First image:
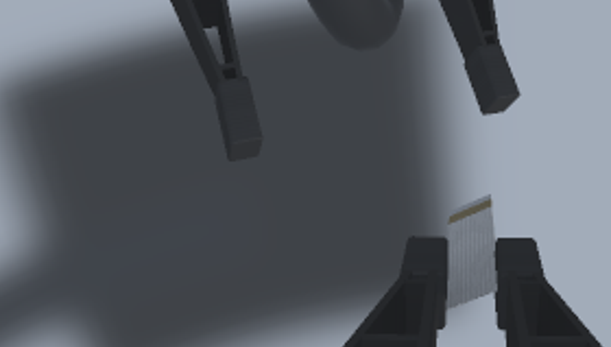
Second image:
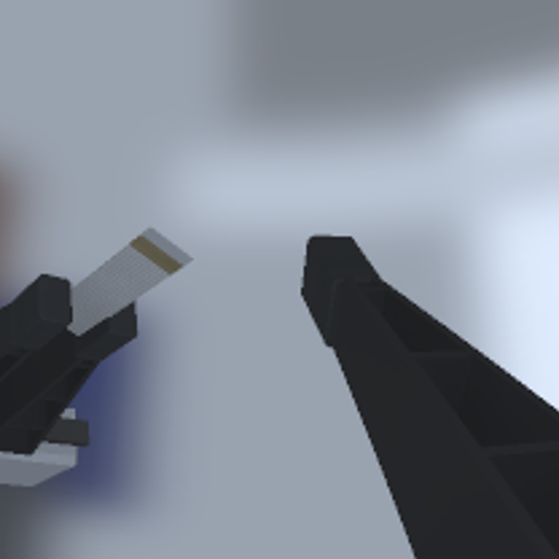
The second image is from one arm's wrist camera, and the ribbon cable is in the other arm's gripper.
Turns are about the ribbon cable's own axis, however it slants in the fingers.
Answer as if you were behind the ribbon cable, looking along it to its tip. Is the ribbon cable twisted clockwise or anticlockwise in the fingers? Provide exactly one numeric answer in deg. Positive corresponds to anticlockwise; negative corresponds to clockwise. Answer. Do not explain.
26
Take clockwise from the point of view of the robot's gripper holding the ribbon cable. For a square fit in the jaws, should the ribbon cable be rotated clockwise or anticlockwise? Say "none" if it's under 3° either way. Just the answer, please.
Clockwise
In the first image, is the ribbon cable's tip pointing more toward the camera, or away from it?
Away
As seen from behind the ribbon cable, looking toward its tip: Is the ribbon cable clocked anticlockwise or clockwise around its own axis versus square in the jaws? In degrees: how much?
Anticlockwise, 26°
